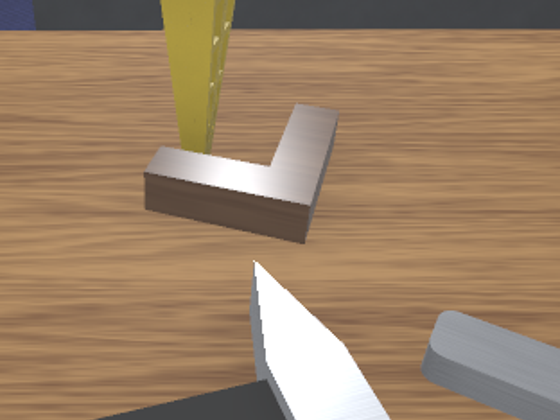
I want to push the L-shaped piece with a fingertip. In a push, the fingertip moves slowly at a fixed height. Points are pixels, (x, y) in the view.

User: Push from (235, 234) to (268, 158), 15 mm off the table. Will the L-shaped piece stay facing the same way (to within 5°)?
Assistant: Yes
